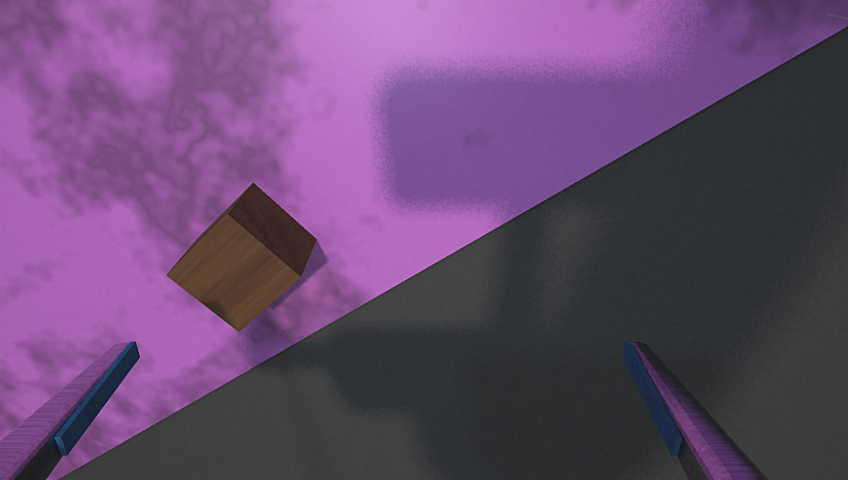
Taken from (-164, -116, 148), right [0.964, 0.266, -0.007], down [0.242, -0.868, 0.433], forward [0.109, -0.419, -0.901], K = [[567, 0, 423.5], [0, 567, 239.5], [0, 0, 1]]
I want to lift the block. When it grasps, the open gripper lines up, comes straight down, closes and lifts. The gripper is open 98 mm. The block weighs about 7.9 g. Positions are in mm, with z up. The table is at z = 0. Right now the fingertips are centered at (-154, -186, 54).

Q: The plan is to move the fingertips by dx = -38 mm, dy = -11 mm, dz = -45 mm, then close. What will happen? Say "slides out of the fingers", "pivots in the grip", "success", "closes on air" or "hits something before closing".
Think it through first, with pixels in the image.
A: Open fingertips: (72, 252) and (428, 251)
Their height above the table: 9 mm
Way in: clear.
The fingers overlap it by 13 mm from their tips.
Width at the pads: 33 mm
Once gripped, the pads press on it head-on.
Weight: about 7.9 g
Center of mass: (246, 256), 0 mm horizontally from the middle of where it's gripped
The pads can hold that.
Answer: success

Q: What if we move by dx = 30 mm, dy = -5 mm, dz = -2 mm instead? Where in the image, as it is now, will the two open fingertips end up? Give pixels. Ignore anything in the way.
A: (283, 391) and (741, 390)

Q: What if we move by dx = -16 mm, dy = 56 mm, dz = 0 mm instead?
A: (56, 47) and (678, 43)

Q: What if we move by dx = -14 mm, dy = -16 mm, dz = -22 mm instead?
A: (119, 331) and (516, 331)

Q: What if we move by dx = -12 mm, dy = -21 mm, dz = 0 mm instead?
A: (77, 414) and (531, 414)

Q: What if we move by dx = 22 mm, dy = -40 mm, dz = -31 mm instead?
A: (260, 410) and (604, 410)

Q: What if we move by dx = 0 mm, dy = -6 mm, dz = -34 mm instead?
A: (199, 286) and (574, 285)
